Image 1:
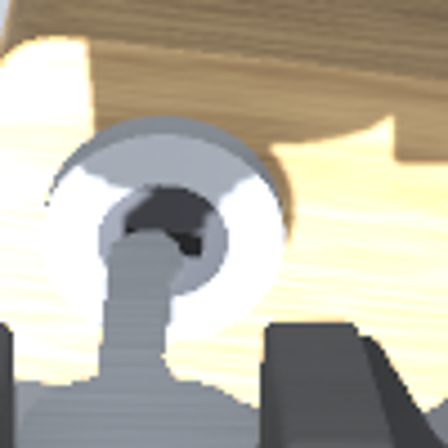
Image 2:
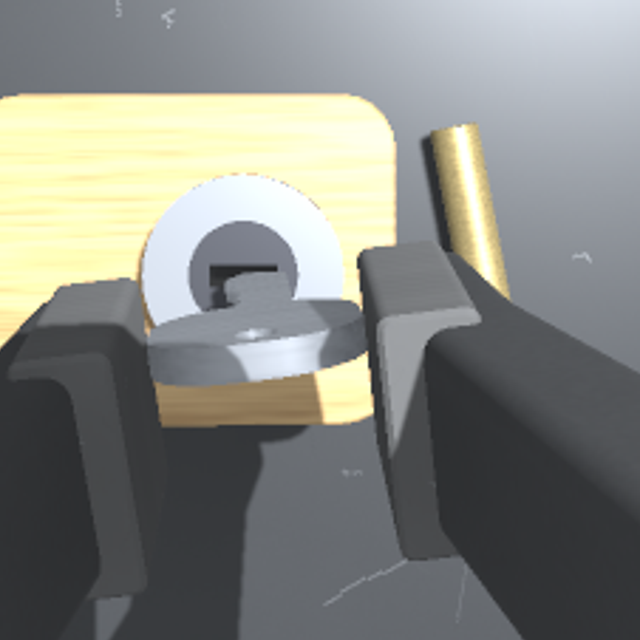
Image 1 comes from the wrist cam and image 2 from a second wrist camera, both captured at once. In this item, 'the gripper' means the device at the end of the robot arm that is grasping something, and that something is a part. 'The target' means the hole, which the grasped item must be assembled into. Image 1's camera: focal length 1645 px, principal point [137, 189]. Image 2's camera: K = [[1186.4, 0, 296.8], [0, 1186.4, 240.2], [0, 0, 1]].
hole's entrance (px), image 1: [162, 242]
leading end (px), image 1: [150, 240]
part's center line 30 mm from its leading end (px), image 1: [141, 397]
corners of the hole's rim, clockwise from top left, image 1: [123, 226], [205, 235], [201, 257], [120, 248]
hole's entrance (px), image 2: [243, 275]
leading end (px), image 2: [254, 281]
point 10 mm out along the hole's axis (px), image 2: [241, 283]
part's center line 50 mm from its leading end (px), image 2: [257, 361]
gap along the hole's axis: 1.1 mm
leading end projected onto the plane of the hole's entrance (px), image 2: [254, 280]
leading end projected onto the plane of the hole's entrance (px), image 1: [150, 235]
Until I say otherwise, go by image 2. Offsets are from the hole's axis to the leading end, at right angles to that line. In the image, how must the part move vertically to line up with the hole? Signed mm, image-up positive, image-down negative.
+0.7 mm
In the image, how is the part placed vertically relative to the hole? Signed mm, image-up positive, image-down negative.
-0.7 mm
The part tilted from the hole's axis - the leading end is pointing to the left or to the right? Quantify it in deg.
left, 1°
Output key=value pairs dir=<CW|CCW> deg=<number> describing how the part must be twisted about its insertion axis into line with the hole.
dir=CW deg=7
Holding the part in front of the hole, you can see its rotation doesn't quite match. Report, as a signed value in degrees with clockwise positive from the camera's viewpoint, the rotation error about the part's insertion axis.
-7 degrees
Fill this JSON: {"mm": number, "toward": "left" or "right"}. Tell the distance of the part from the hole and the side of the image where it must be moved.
{"mm": 1.4, "toward": "left"}
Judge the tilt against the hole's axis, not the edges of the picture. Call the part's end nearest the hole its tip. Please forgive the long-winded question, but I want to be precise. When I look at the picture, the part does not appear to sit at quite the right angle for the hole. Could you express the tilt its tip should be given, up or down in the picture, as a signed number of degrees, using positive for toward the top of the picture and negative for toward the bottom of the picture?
-2°
